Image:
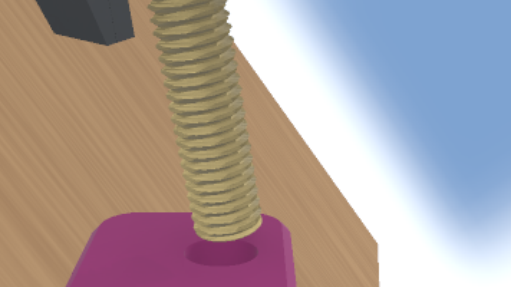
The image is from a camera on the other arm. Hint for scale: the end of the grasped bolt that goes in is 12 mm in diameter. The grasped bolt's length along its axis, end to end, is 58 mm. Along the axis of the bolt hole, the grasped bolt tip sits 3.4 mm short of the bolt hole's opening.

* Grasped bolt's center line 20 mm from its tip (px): (208,114)
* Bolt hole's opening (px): (220,251)
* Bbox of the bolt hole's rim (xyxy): [183, 238, 257, 266]
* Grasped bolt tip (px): (228,226)
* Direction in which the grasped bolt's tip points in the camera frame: [0.15, 0.84, 0.52]

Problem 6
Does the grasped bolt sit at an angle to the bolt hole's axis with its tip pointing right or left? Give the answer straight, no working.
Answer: Right

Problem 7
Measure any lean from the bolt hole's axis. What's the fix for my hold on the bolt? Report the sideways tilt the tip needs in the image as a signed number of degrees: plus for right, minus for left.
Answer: -8.8°
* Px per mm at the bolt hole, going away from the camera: 2.2

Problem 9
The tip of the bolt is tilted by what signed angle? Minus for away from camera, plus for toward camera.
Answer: -6.3°

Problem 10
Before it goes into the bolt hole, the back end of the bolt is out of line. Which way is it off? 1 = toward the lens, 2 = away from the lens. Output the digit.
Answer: 1

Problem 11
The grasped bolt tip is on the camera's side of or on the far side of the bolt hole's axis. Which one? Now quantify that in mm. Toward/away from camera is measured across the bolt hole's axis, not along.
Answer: 3 mm to the far side

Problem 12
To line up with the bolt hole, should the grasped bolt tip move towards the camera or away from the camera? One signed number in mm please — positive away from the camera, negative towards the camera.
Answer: -3
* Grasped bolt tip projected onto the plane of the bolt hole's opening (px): (229,244)
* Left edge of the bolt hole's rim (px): (183,252)

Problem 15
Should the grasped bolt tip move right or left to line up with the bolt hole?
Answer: Left

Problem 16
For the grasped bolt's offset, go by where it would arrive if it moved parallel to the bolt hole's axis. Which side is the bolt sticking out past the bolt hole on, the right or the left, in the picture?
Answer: right
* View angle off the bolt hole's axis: 68.0 degrees
